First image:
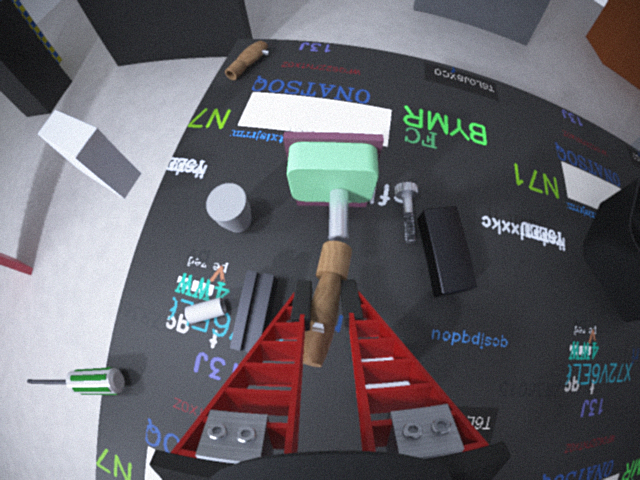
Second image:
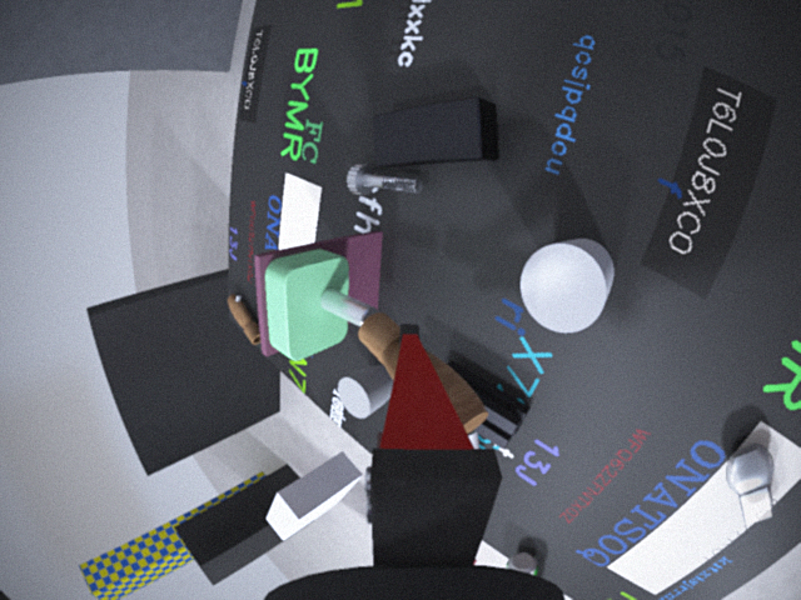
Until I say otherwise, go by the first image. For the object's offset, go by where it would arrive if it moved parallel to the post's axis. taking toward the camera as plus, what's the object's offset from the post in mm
+5.0 mm
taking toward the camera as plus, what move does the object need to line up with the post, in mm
-5.0 mm
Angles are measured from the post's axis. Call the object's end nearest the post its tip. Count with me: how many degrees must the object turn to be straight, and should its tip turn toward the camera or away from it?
12 degrees, toward the camera.
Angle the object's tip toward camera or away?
toward
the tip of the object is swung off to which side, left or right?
right
